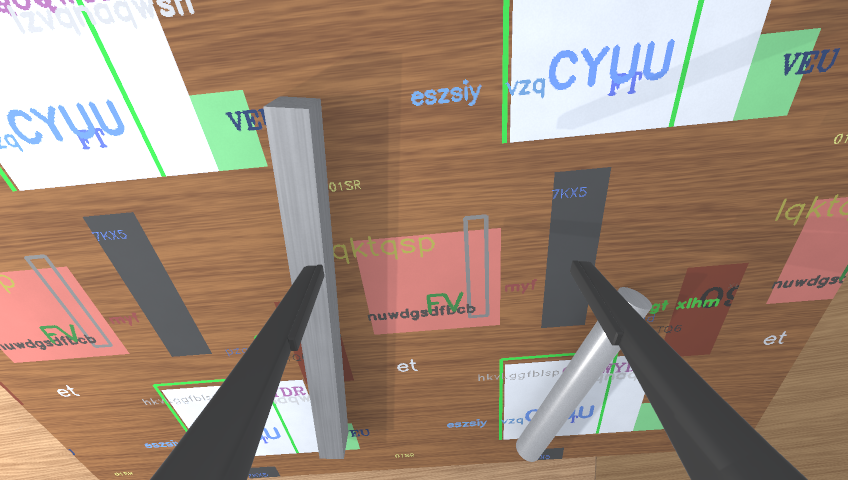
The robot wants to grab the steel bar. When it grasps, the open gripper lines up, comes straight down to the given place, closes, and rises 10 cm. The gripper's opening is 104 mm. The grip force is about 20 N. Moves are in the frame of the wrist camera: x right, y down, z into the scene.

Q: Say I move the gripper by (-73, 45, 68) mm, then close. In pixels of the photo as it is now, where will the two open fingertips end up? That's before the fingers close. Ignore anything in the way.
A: (231, 335) and (404, 332)

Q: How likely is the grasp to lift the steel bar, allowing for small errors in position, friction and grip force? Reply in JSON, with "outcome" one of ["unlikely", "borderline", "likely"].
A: {"outcome": "borderline"}

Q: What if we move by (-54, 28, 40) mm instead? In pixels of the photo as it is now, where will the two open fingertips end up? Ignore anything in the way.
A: (241, 317) and (439, 314)

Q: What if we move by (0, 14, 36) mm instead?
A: (342, 291) and (543, 288)
